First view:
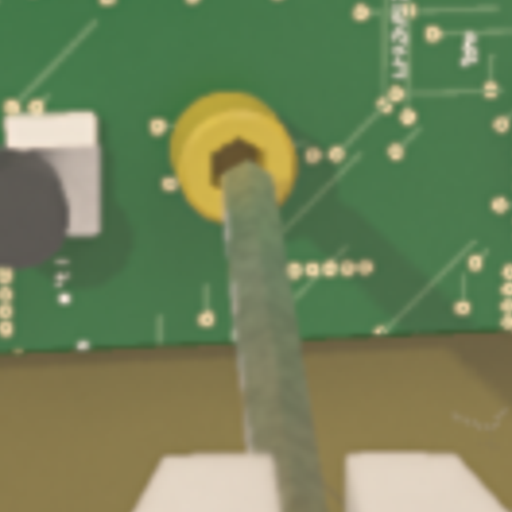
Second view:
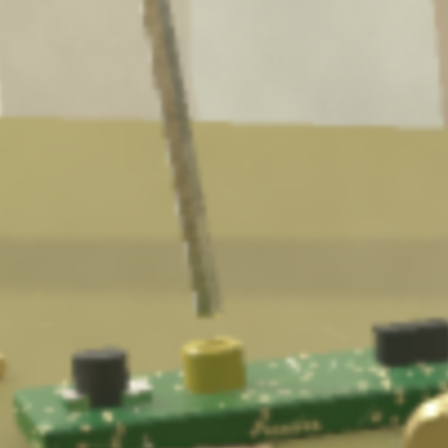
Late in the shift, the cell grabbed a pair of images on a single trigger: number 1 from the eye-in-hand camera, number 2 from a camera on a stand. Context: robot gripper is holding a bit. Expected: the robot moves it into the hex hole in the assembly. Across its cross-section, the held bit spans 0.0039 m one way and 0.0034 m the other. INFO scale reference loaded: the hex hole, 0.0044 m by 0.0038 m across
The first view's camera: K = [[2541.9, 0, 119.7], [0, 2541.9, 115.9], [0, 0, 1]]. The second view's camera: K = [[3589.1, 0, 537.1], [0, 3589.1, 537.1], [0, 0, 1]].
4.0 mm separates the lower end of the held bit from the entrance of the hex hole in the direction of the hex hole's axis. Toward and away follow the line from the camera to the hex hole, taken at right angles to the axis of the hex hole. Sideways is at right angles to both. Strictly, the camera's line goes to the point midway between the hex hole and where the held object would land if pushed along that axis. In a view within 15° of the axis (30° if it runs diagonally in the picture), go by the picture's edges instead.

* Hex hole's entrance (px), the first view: (238, 169)
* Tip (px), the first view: (247, 186)
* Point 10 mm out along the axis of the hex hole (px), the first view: (260, 210)
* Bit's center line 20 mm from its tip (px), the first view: (263, 308)
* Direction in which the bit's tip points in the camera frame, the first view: [0.00, -0.33, 0.94]
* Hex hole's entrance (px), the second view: (212, 344)
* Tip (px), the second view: (209, 314)
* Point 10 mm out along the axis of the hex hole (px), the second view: (205, 268)
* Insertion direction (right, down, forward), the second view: [0.07, 0.97, 0.24]
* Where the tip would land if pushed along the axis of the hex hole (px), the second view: (212, 344)
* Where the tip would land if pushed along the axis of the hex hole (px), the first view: (238, 170)

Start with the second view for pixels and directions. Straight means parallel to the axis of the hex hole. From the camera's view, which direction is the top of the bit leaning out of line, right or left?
Left

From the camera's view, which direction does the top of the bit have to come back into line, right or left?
Right

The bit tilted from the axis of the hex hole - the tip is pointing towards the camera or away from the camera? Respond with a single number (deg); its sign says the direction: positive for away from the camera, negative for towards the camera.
6

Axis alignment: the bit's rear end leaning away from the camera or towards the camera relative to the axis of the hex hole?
Towards

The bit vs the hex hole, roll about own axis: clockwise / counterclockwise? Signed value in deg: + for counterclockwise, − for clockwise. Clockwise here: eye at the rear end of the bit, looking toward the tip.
0

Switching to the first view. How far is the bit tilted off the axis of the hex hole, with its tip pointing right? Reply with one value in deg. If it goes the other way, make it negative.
7

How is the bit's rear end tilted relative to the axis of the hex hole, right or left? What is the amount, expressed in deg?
7° left

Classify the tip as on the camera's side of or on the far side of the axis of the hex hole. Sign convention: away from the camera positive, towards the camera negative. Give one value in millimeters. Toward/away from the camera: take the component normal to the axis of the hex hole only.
0.1
